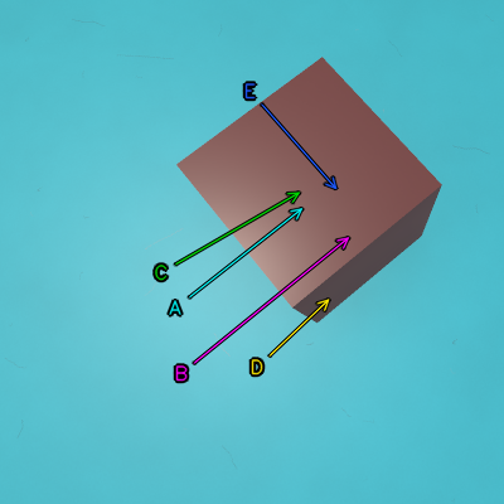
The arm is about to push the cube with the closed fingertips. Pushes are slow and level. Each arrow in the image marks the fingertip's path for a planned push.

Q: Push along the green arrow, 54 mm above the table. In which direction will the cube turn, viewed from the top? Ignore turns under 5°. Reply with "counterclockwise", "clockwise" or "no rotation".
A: no rotation
